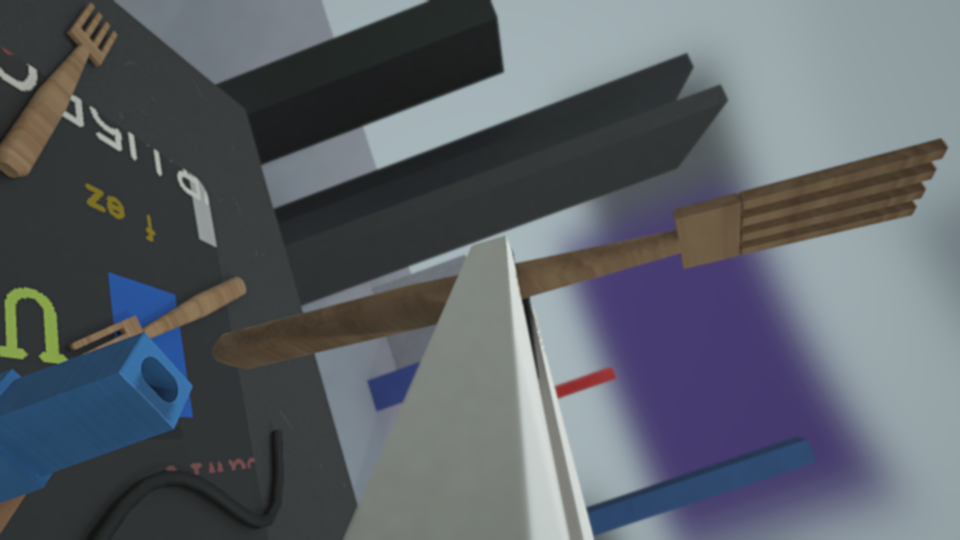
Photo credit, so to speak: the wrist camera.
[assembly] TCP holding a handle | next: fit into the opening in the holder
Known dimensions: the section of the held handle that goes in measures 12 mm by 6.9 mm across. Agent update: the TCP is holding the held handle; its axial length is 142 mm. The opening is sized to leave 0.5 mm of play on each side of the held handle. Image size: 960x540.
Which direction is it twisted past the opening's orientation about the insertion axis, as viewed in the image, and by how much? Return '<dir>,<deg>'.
counterclockwise,25.6
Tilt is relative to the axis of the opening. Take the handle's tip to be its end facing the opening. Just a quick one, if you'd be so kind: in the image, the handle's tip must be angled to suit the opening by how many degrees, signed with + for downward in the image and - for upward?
+4.8°
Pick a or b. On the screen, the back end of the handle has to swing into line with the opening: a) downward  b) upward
b
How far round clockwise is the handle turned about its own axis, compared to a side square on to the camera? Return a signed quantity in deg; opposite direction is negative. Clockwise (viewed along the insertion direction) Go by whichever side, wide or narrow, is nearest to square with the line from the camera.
+28.8
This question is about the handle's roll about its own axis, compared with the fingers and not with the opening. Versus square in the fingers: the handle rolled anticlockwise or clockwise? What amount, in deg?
anticlockwise, 25.9°
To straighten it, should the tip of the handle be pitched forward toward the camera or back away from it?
The tip should be pitched forward toward the camera.
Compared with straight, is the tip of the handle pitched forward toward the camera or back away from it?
The tip is pitched back away from the camera.
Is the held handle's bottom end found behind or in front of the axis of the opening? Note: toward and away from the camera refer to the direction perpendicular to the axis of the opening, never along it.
in front
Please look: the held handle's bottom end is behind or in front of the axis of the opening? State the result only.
in front
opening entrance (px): [160, 379]
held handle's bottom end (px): [224, 354]
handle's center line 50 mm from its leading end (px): [410, 308]
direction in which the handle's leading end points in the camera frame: [-0.92, 0.24, 0.30]
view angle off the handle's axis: 45.9°
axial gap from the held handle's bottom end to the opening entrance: 18.5 mm
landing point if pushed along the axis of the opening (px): [153, 380]
